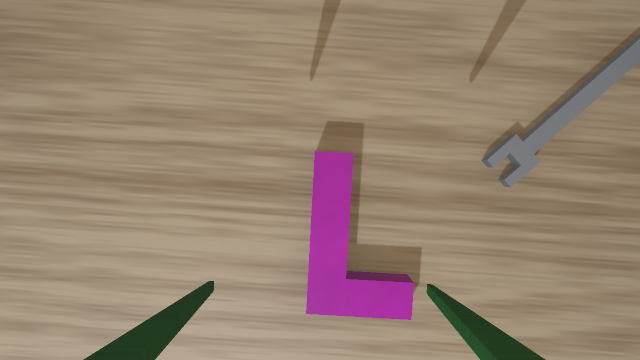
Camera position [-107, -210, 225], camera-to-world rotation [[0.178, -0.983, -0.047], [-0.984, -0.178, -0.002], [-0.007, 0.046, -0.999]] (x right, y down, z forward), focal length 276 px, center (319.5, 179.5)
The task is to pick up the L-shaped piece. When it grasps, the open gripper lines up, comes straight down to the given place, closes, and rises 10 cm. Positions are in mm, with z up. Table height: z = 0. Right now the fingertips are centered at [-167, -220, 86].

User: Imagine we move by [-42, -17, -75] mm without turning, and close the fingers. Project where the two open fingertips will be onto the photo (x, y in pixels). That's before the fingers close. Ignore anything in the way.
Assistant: [263, 299] and [401, 301]

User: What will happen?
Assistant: A finger hits the L-shaped piece on the way in.
